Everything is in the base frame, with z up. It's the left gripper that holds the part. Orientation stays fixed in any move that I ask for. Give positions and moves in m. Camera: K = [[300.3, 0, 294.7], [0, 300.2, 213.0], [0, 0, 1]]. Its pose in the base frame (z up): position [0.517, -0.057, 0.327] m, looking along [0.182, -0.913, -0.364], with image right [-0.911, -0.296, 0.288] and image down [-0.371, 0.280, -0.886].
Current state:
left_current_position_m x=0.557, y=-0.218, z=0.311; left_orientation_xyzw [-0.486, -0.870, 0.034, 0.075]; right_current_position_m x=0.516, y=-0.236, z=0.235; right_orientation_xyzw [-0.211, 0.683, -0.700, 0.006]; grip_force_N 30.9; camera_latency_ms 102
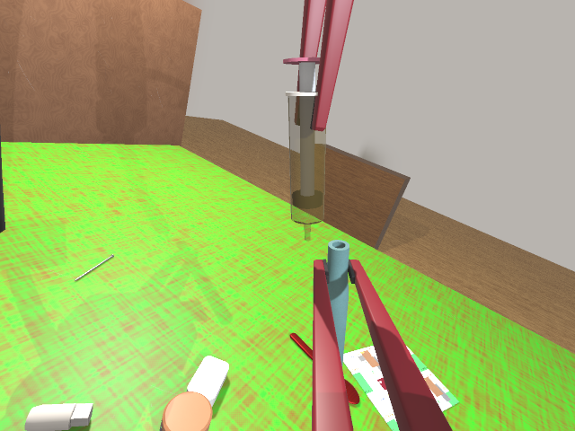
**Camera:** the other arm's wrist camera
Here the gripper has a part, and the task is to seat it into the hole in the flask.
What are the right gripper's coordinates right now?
x=0.516, y=-0.236, z=0.235

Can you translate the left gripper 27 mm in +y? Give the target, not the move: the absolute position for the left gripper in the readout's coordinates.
x=0.557, y=-0.191, z=0.311

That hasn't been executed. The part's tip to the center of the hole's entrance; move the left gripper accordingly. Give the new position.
x=0.538, y=-0.218, z=0.316
